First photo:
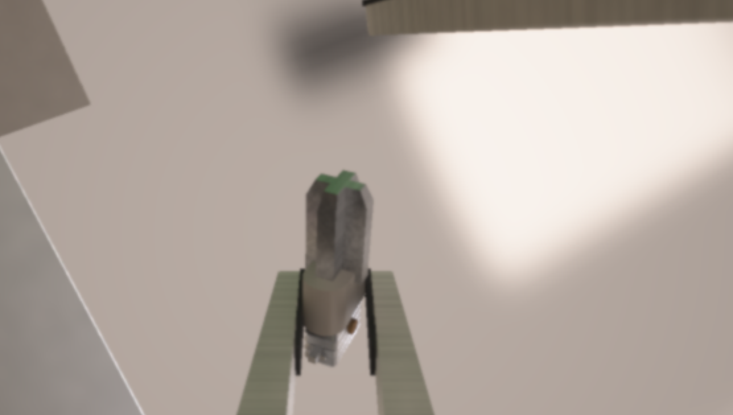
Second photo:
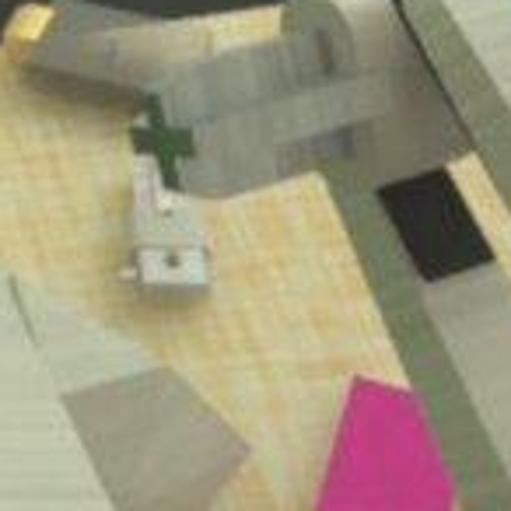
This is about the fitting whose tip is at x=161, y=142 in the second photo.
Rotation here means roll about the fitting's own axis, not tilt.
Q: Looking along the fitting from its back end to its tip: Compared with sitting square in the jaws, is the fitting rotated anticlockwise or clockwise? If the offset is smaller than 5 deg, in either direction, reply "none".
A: Anticlockwise
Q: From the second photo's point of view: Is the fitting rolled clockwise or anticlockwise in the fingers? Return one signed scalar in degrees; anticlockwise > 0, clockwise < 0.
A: -23
